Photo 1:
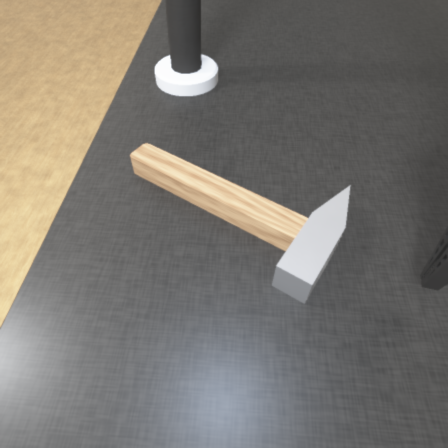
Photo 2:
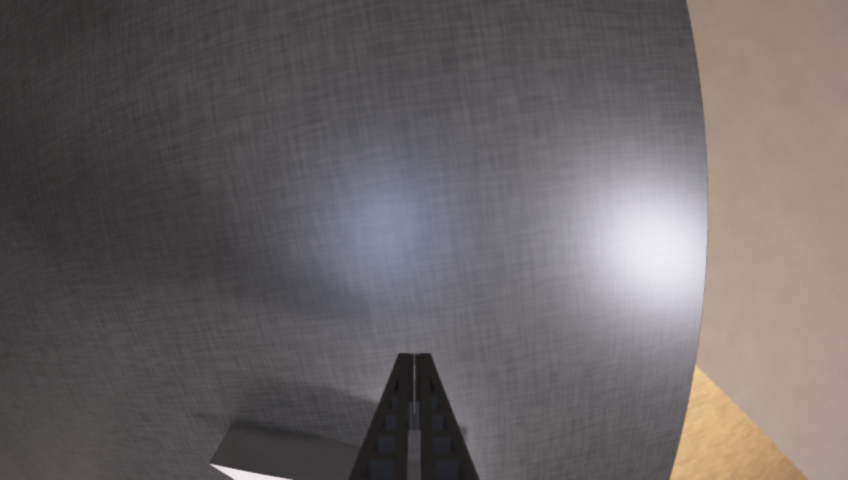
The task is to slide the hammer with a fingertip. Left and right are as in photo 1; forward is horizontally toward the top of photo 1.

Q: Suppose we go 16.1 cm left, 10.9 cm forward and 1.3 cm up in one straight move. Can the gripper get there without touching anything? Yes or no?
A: Yes
